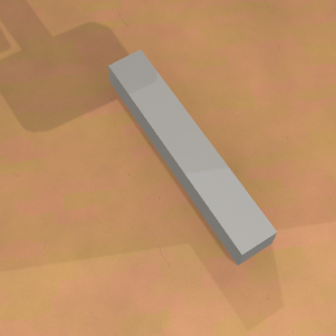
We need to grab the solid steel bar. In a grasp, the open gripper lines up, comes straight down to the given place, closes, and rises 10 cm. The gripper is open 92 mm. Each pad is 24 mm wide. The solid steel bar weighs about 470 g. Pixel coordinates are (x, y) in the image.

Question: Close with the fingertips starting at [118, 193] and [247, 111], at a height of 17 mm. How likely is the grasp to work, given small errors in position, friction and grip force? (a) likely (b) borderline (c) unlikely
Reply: b
